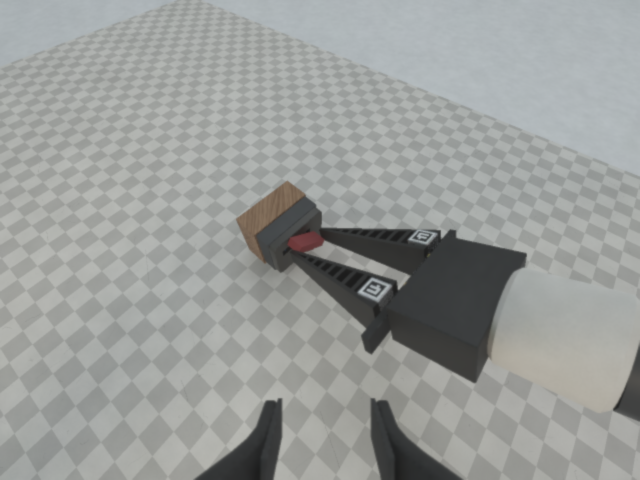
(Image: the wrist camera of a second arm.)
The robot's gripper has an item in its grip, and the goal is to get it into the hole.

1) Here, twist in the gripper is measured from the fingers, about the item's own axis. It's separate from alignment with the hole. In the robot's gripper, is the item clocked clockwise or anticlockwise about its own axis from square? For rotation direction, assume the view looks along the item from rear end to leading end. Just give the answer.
clockwise
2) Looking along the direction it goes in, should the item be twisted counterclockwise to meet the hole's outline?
Yes.
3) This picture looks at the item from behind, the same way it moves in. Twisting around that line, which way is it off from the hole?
Clockwise.
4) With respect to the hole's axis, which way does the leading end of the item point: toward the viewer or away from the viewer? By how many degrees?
2.6° away
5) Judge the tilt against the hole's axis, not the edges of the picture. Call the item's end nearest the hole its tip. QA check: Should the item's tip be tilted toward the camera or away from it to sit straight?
The tip should be tilted 2.6° toward the camera.
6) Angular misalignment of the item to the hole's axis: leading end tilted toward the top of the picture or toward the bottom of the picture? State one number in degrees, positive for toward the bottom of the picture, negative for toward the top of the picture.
0.9
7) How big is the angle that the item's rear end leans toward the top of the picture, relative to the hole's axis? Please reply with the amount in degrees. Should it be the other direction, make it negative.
0.9
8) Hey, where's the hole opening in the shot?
(296, 241)
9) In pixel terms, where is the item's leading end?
(301, 237)
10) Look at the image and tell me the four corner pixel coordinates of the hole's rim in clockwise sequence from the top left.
(282, 251), (309, 227), (310, 232), (283, 256)
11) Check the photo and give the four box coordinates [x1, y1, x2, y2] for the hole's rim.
[282, 227, 310, 256]
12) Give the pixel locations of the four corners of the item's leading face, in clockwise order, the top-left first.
(290, 237), (313, 230), (310, 237), (287, 244)
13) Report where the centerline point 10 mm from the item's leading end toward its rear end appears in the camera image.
(307, 242)
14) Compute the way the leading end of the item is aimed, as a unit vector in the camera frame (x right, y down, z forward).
[-0.73, -0.56, 0.39]
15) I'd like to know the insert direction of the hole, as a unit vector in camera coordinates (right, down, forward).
[-0.73, -0.58, 0.35]
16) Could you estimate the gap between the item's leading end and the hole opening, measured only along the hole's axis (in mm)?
1
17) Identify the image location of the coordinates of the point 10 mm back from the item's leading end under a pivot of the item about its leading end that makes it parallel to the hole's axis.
(307, 243)
